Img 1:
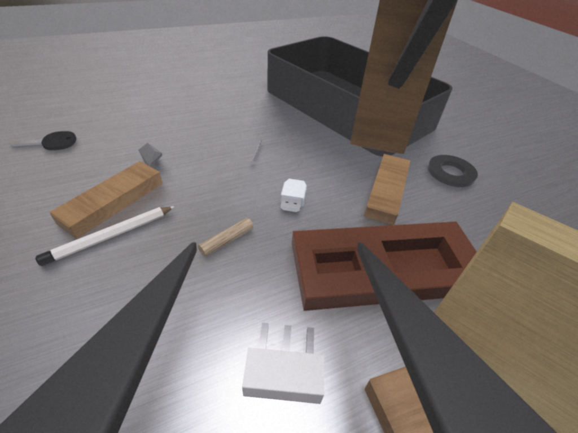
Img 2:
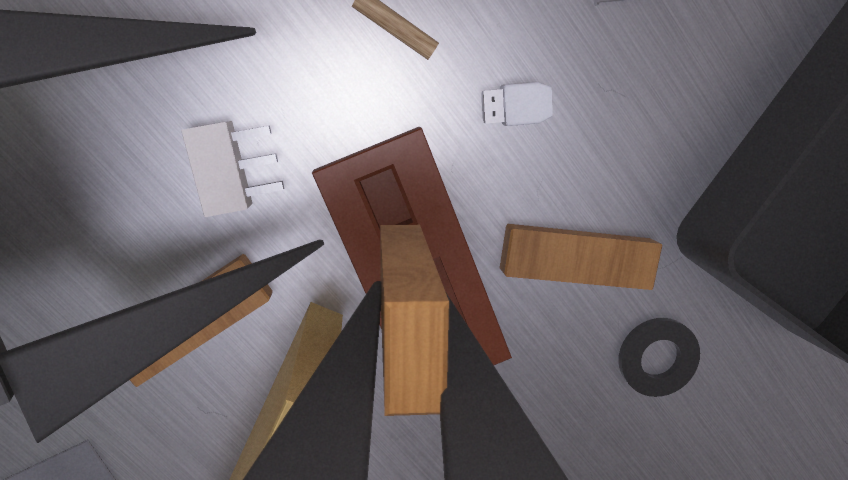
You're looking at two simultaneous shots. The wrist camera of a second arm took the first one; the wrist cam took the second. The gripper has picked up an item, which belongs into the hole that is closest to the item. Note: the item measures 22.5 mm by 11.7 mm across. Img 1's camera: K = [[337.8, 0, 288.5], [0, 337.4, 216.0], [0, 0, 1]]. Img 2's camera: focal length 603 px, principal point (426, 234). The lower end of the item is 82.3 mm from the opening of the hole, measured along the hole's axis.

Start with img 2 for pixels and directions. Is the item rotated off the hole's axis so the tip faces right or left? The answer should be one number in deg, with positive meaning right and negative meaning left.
1
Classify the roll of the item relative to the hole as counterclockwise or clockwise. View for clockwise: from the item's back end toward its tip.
Clockwise
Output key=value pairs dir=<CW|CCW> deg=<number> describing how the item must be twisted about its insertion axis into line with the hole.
dir=CCW deg=23
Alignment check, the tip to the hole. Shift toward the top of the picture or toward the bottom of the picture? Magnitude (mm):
3.6 mm up
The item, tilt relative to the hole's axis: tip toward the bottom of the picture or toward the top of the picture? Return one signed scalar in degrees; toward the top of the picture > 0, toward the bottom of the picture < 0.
0
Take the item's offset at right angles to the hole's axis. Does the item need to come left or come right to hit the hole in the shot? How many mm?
Left, 0.7 mm
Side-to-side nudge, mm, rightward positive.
-0.7 mm
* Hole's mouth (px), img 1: (338, 259)
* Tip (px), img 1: (377, 143)
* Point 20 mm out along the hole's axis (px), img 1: (344, 237)
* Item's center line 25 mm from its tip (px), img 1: (392, 87)
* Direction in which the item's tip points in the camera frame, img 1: [-0.05, 0.70, 0.72]
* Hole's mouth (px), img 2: (386, 203)
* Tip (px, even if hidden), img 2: (399, 260)
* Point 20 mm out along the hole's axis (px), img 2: (388, 211)
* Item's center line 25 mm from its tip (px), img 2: (403, 285)
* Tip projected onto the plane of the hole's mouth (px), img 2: (388, 211)
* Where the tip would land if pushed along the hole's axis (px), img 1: (344, 260)
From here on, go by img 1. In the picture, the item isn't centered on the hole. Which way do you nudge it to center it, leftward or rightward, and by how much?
Leftward, 3.6 mm
